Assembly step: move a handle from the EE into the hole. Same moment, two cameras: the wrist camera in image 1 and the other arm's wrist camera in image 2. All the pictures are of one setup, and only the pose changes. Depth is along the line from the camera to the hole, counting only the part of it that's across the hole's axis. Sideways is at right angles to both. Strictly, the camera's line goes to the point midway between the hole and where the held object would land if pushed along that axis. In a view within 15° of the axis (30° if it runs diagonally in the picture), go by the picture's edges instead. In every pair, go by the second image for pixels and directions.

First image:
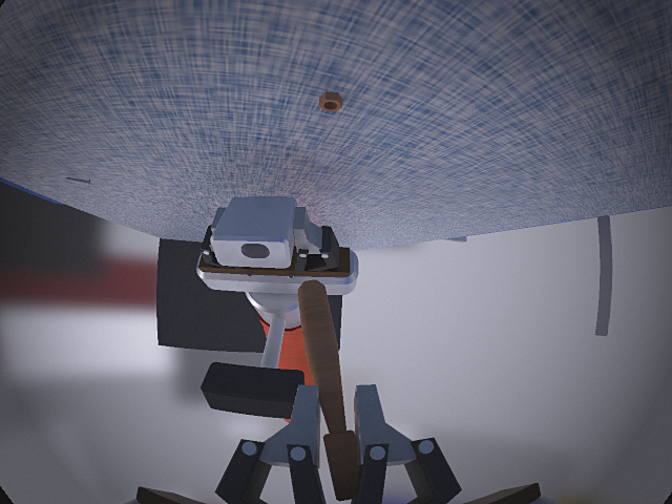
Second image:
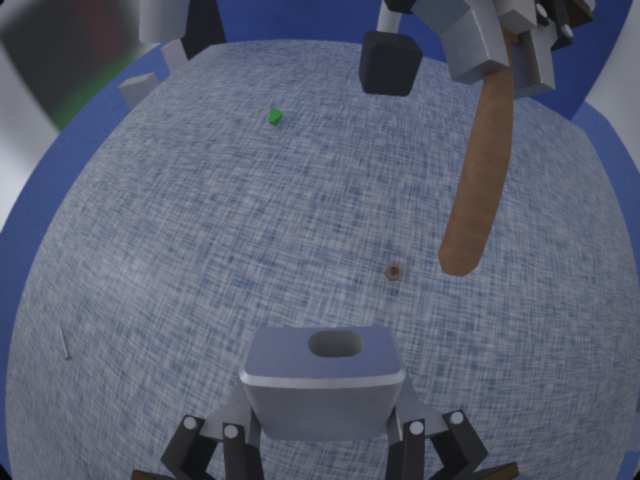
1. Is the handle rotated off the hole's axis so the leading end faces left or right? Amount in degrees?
left, 9 deg
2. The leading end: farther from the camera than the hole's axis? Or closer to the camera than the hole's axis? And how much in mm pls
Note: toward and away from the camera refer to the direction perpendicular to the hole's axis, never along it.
farther, 13.4 mm
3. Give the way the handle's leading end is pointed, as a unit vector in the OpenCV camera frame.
[-0.17, 0.93, 0.34]

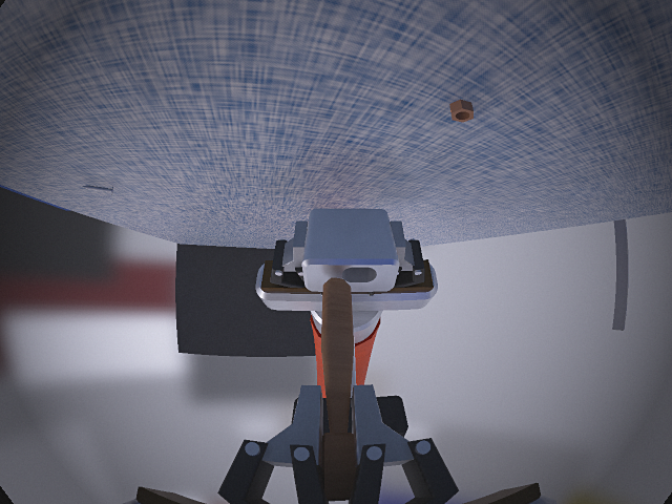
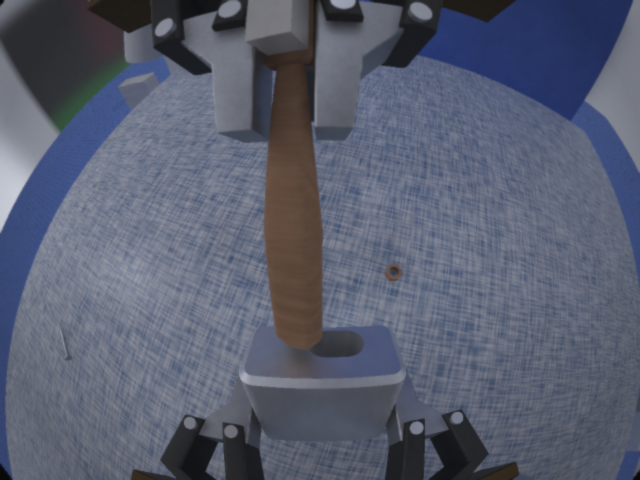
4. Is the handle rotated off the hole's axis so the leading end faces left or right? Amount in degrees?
left, 1 deg
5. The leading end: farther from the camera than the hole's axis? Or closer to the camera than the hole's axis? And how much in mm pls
closer, 1.6 mm
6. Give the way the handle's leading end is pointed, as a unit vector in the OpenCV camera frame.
[0.00, 0.94, 0.35]
